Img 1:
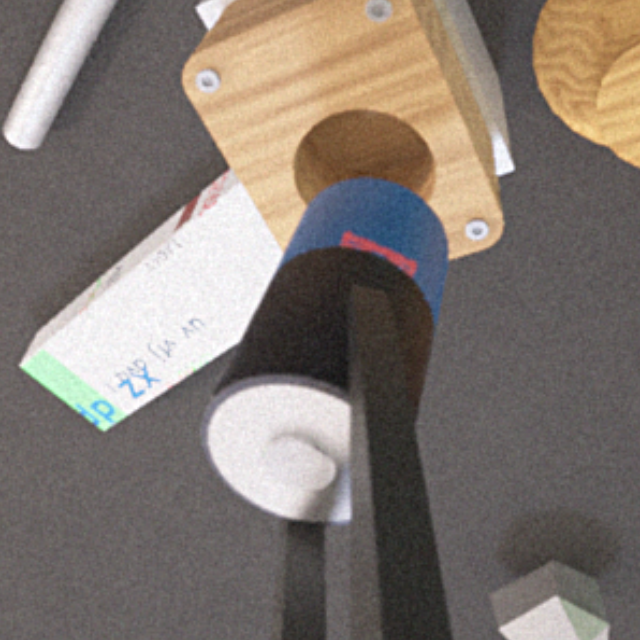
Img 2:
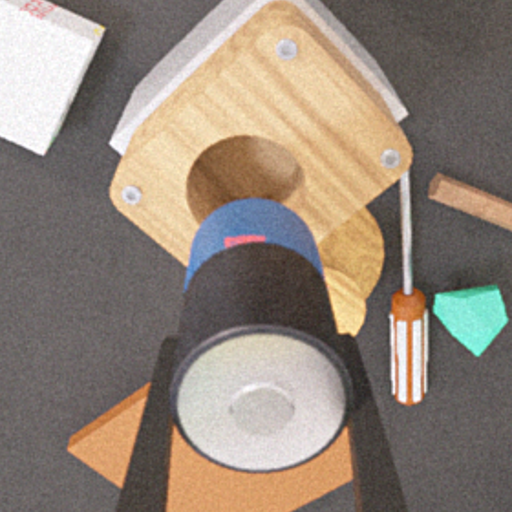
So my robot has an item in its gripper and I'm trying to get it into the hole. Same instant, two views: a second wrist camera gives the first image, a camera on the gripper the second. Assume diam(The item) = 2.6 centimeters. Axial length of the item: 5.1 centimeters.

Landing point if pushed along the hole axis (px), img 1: (381, 172)
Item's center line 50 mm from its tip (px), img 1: (299, 458)
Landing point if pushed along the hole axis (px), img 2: (253, 203)
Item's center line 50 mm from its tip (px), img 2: (261, 406)

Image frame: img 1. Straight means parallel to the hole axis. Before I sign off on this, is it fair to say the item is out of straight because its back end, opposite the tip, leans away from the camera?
No

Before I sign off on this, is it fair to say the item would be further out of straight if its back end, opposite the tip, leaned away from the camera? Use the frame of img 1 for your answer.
No
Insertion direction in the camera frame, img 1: [0.14, -0.65, 0.75]

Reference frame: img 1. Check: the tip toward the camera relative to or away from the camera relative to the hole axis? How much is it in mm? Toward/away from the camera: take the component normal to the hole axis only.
Toward, 0.9 mm

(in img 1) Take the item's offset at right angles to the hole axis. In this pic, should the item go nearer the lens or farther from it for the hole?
Farther

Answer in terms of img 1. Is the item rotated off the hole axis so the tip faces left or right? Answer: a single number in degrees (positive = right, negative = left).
6

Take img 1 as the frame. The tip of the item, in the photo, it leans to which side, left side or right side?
right
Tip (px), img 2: (253, 258)
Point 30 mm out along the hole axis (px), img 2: (245, 258)

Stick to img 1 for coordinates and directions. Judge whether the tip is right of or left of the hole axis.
Right

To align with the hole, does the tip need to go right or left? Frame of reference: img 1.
Left
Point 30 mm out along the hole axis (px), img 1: (350, 265)
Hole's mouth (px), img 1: (364, 174)
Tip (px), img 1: (373, 246)
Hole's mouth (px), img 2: (246, 191)

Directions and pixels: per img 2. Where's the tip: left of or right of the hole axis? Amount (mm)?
Right, 1.6 mm

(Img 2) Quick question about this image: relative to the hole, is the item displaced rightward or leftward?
It's displaced rightward.

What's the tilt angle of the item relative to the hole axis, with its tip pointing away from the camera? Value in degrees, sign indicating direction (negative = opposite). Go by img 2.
7

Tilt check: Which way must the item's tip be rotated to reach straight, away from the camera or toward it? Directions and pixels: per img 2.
The tip must be rotated 7° toward the camera.
